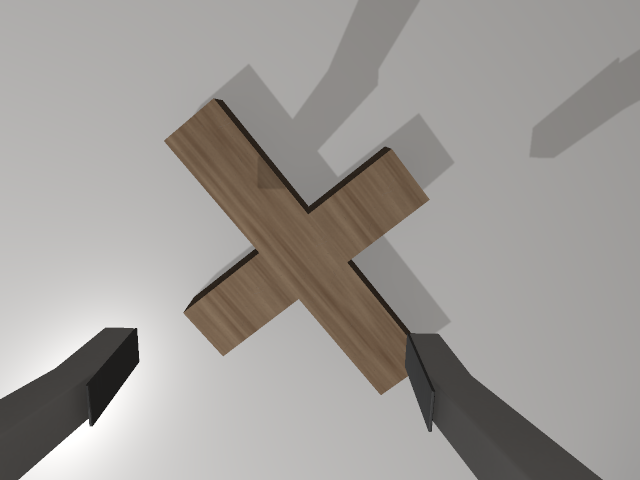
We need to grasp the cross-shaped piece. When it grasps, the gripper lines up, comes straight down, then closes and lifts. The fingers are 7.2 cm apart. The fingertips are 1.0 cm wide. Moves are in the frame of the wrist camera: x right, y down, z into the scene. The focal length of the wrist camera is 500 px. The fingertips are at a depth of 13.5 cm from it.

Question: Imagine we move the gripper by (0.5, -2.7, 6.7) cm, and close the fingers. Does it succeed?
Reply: Yes

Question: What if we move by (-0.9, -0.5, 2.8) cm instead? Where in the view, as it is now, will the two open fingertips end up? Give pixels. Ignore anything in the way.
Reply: (141, 310) and (362, 314)
